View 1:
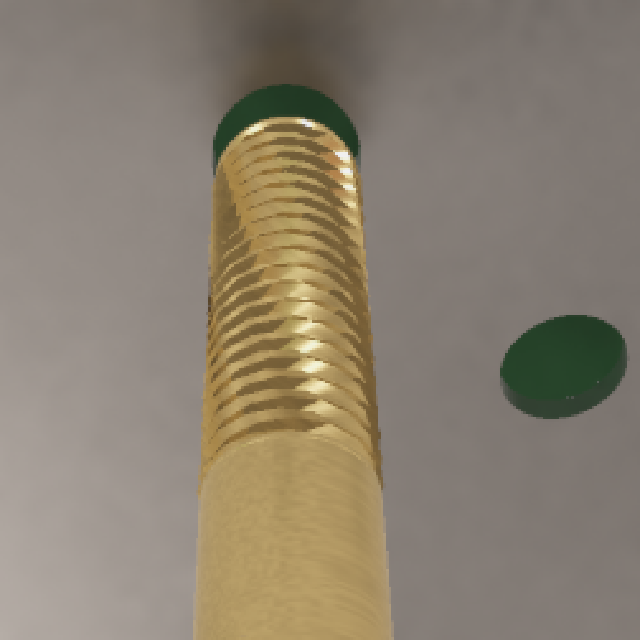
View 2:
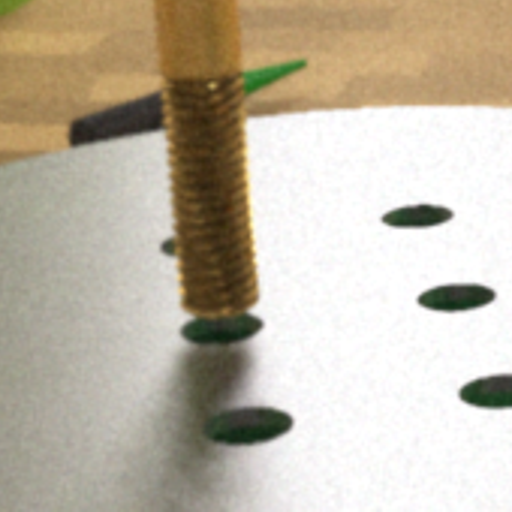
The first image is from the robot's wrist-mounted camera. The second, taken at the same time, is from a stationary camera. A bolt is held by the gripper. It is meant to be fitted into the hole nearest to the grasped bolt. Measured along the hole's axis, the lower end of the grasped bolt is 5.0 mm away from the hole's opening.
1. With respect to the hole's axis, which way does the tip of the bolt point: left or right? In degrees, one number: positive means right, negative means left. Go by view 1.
0.0
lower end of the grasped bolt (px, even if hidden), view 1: [287, 185]
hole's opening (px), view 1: [286, 160]
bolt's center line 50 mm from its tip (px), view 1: [291, 527]
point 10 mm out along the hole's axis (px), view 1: [286, 213]
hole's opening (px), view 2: [222, 327]
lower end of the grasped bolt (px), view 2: [220, 303]
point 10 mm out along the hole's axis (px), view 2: [218, 278]
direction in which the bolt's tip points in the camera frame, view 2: [0.06, 0.98, 0.20]
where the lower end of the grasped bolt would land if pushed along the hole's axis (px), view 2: [222, 327]
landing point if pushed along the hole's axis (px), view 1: [286, 160]
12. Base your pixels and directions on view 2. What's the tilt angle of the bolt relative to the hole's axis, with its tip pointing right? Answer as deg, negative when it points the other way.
0.1
